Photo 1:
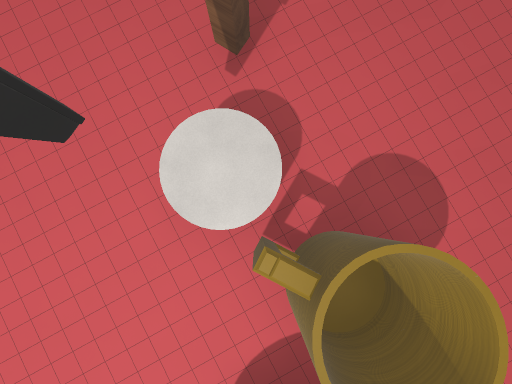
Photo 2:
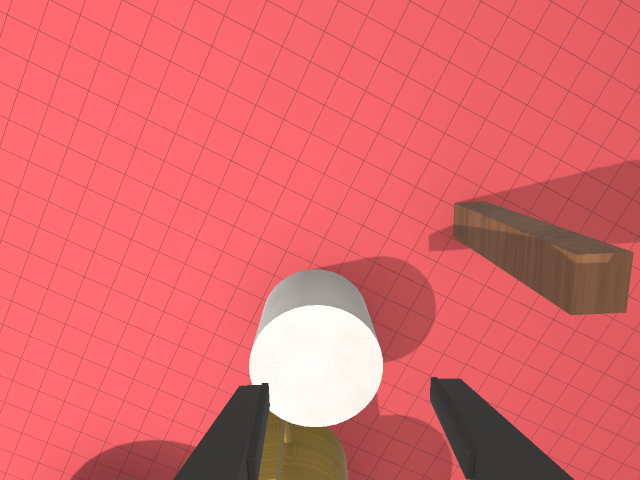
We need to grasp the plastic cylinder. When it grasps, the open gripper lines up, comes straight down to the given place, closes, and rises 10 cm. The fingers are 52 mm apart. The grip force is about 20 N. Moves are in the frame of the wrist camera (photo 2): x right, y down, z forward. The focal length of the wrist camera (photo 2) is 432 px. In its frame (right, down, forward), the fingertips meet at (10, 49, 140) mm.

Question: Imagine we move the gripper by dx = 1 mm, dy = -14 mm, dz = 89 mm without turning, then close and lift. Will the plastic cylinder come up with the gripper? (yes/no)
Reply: no
